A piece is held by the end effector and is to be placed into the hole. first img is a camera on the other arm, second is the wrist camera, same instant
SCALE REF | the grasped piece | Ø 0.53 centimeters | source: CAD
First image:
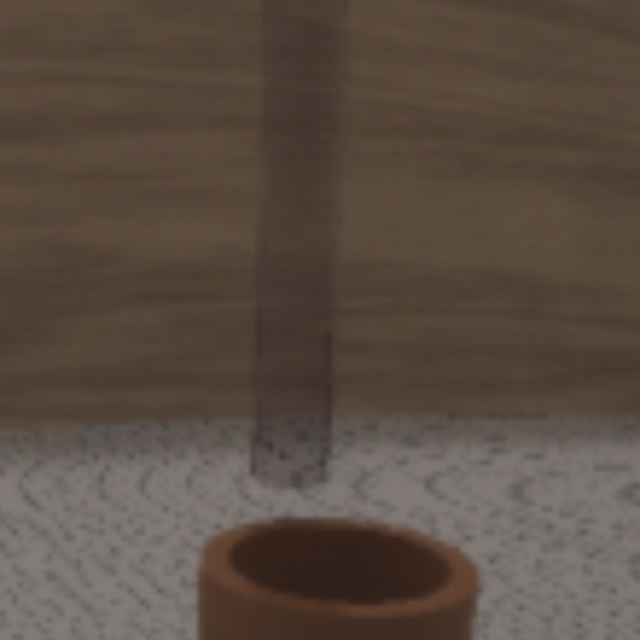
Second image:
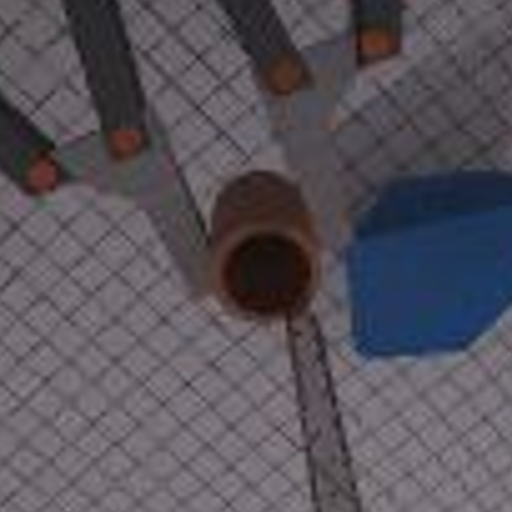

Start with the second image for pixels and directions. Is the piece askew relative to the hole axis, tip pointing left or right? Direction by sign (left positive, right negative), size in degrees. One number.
0
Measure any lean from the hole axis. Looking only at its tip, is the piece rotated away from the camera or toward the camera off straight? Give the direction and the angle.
Away from the camera, 2°
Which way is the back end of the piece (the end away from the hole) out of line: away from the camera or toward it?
Toward it
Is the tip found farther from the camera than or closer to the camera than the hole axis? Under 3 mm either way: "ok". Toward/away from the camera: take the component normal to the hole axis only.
Farther
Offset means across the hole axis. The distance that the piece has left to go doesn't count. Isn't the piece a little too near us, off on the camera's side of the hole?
No
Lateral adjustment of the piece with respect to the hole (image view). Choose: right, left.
Left
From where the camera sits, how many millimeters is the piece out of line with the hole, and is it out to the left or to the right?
4 mm, to the right
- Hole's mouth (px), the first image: [340, 561]
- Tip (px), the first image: [289, 476]
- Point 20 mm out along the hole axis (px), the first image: [362, 238]
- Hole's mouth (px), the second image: [266, 274]
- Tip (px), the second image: [301, 322]
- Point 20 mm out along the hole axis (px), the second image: [271, 319]
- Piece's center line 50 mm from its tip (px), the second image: [327, 457]
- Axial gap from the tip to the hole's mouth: 3 mm
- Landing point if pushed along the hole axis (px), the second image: [300, 316]
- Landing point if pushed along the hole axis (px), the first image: [287, 516]
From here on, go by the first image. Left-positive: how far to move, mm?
-4 mm
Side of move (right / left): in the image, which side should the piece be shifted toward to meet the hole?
Right
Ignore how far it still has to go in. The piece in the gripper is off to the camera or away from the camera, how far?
Away from the camera, 8 mm.
